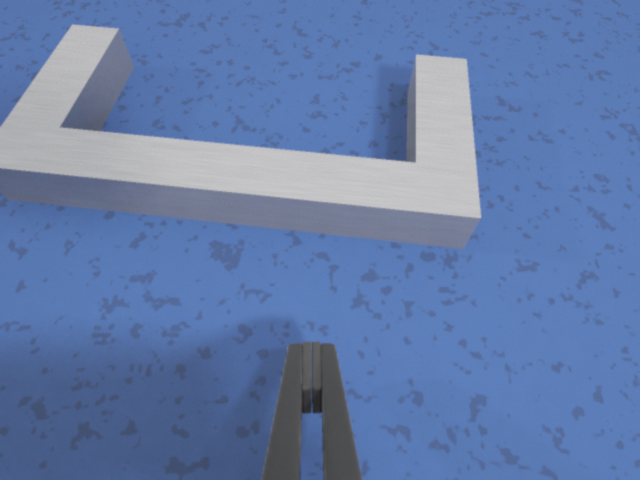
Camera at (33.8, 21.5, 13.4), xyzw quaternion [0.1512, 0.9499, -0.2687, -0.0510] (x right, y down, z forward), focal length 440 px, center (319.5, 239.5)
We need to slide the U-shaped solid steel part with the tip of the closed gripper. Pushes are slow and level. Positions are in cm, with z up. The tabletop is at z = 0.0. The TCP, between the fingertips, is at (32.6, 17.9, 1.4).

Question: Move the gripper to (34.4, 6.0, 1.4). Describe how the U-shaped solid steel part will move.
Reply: It slides, and turns clockwise by about 15° (seen from above).
